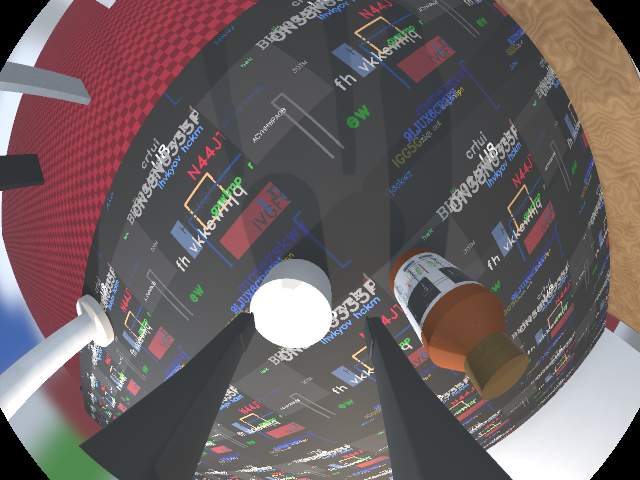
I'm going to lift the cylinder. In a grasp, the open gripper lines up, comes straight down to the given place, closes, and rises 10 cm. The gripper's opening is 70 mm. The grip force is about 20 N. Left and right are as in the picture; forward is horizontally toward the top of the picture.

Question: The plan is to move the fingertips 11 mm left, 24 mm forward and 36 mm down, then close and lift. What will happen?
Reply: It slips out as the fingers close.

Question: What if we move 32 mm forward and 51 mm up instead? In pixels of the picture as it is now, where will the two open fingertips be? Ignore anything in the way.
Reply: [210, 323] and [391, 332]

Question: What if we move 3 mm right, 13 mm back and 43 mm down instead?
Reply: [274, 306] and [359, 308]
